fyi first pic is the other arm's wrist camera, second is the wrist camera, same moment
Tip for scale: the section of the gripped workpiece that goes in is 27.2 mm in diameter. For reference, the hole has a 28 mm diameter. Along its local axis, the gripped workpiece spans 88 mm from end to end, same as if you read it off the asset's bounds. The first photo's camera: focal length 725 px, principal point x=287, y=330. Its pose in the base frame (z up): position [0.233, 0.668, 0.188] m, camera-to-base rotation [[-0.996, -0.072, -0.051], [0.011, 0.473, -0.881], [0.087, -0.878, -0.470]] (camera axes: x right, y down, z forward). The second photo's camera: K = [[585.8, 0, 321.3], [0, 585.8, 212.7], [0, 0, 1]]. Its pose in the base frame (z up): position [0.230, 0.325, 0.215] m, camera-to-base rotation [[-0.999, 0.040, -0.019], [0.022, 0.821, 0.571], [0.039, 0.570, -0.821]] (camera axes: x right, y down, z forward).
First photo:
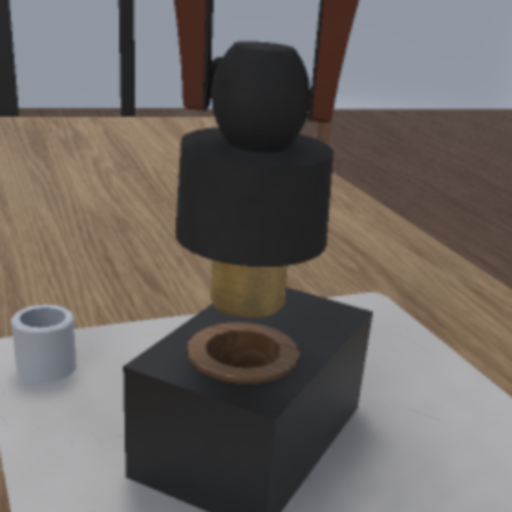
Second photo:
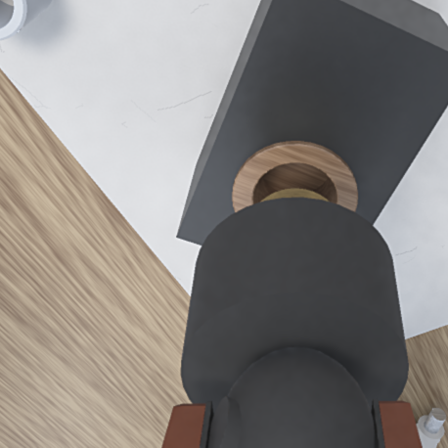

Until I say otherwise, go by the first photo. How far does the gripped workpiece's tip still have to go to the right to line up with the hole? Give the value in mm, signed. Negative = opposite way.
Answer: -0.1
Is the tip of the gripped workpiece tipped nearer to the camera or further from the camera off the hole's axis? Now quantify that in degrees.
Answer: 0°
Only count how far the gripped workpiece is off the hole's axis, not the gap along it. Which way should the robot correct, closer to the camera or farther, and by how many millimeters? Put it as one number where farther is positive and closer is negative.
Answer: -3.1 mm
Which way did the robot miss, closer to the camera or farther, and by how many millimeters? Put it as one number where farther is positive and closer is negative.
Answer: +3.1 mm
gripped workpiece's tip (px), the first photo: x=247, y=301
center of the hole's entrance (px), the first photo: x=243, y=348
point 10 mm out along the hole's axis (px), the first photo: x=245, y=324
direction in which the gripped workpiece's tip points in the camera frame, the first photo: [-0.09, 0.88, 0.47]
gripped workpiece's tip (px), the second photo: x=295, y=224
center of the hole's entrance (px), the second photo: x=295, y=200
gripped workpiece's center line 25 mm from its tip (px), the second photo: x=295, y=279
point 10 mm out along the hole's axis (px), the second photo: x=295, y=217
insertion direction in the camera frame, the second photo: [-0.04, -0.57, 0.82]
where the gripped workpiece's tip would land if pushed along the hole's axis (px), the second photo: x=295, y=192
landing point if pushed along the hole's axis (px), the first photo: x=244, y=344
